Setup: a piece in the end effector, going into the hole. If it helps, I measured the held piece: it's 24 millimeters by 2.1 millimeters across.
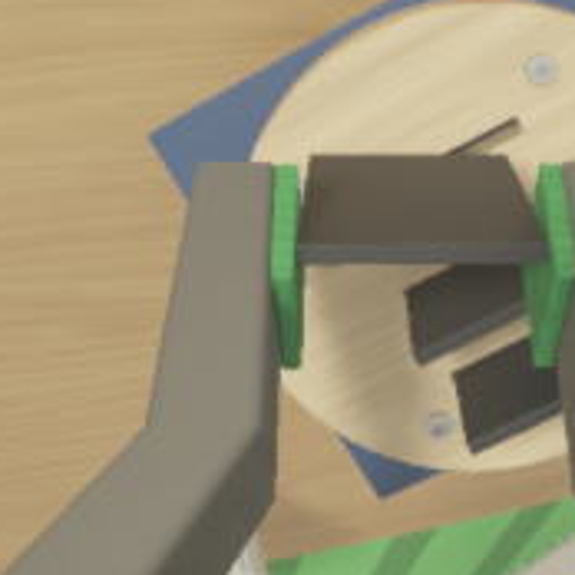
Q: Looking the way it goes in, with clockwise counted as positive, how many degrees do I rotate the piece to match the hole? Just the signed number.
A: -28
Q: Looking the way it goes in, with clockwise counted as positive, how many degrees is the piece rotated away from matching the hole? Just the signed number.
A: +28
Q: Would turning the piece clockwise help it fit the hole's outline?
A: No.
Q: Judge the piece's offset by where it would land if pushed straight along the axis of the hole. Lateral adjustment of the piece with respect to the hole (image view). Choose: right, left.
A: Right
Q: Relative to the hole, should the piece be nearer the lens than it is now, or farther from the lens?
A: Farther
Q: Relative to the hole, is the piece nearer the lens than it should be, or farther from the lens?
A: Nearer
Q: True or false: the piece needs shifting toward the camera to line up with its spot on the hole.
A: False
